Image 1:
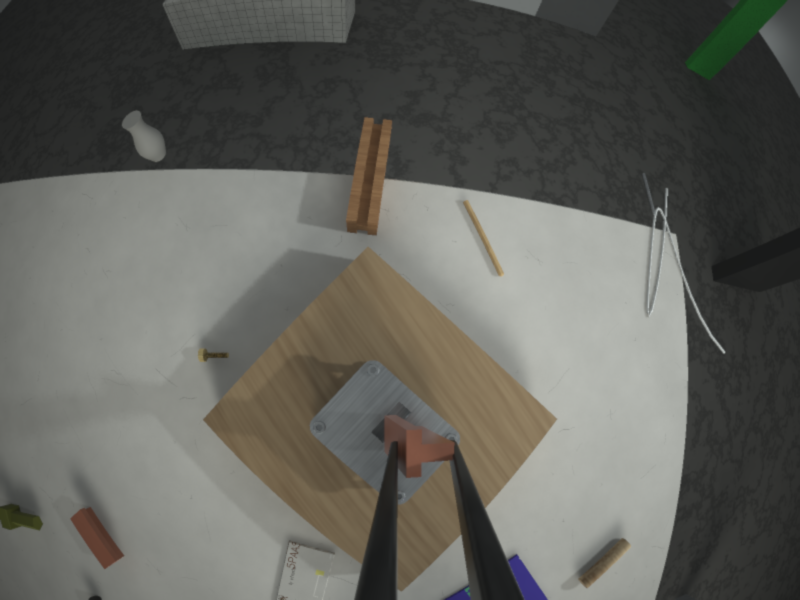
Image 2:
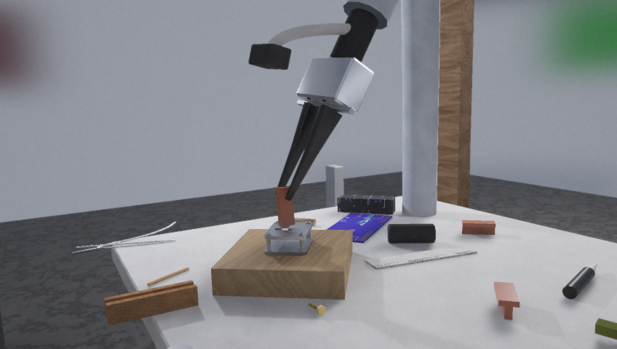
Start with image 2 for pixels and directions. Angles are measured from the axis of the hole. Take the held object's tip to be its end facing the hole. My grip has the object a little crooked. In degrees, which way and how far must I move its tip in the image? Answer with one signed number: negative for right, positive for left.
2°
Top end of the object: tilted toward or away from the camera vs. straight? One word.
away
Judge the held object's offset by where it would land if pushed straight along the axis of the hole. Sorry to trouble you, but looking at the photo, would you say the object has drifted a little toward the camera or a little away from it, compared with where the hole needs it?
away
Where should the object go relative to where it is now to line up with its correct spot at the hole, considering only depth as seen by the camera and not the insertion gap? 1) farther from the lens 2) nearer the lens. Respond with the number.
2
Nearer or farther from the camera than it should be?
farther
